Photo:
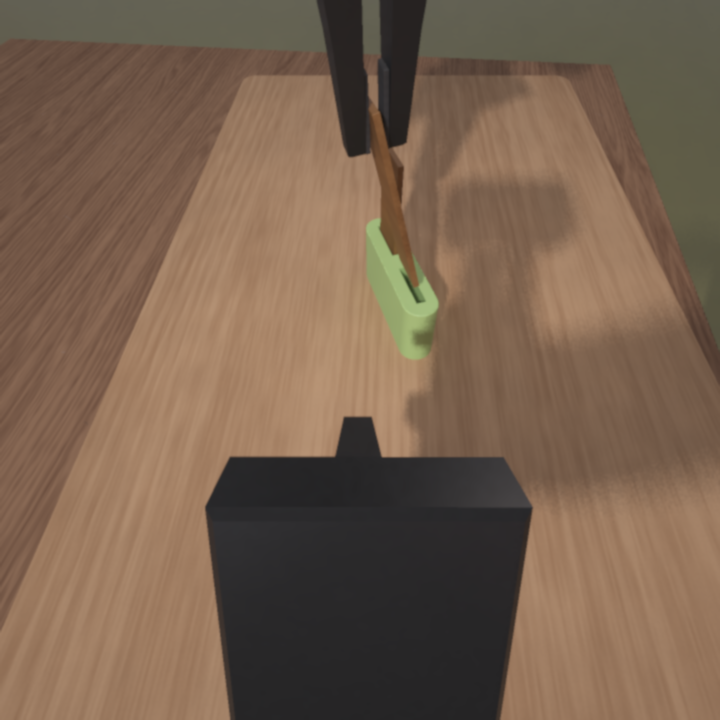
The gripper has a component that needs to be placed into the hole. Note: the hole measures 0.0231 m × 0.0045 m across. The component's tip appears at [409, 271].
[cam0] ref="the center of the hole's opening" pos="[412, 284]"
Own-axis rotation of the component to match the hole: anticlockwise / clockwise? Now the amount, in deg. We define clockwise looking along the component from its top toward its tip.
2 degrees anticlockwise
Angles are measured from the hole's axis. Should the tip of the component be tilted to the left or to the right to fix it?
The tip should be tilted to the left.
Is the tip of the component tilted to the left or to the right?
The tip is tilted to the right.
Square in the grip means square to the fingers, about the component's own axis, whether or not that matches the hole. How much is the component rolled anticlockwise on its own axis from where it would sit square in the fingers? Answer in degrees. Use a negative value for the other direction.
-2
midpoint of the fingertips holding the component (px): [374, 146]
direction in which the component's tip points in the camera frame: [0.26, 0.58, 0.77]
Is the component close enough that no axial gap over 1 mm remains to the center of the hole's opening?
no
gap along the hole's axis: 7 mm
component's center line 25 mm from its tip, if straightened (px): [413, 224]
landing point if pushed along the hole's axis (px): [408, 283]
